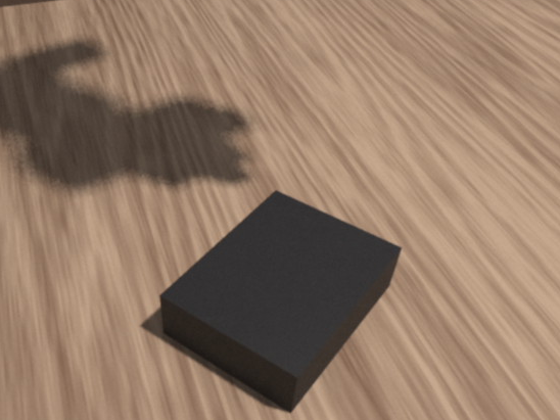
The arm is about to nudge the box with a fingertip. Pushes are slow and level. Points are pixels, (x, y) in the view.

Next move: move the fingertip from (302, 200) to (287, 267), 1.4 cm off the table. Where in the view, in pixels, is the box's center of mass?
(282, 290)

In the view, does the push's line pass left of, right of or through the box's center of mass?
Through it

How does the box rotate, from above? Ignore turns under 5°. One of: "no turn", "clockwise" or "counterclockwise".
no turn
